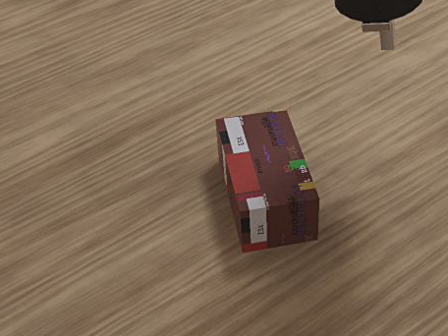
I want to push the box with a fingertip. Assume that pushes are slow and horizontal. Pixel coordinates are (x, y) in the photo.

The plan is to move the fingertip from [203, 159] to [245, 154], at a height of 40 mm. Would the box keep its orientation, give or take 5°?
No.
